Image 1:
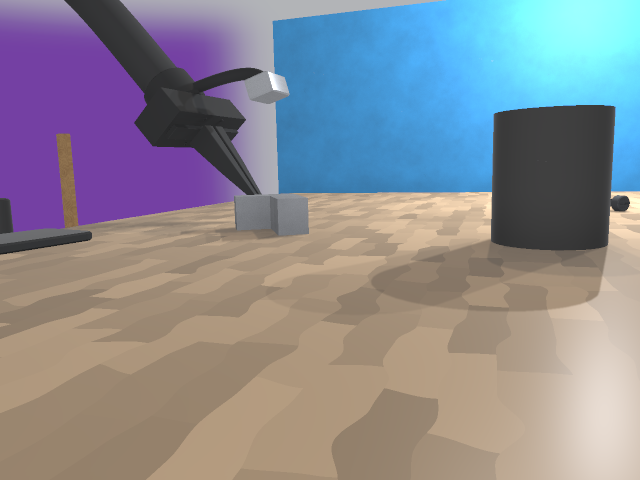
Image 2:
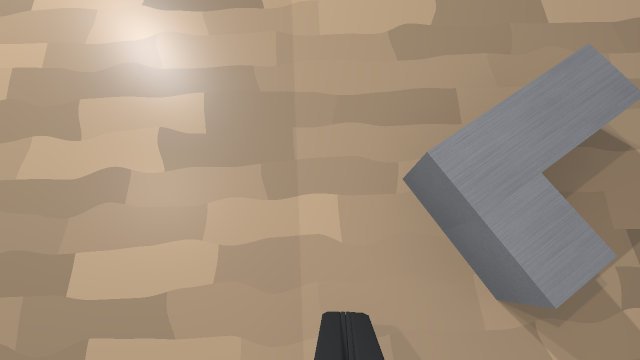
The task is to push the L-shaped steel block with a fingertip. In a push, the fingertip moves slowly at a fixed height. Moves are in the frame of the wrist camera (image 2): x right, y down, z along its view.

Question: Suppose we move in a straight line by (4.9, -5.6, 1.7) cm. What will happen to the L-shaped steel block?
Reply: It slides, and turns clockwise by about 15° (seen from above).
